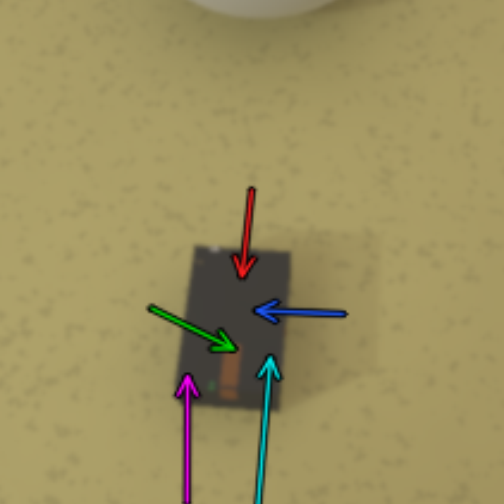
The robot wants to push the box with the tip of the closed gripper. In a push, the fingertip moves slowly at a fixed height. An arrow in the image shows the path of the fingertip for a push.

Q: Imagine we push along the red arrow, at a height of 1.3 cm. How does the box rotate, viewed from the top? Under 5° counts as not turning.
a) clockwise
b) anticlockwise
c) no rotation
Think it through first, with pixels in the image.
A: The push goes from (251, 189) to (242, 276).
In the image, it goes mostly down.
The center of mass is at (236, 327).
The push's line passes through the center of mass.
Pushing down, through the center of mass, slides it with almost no turn.
Answer: c
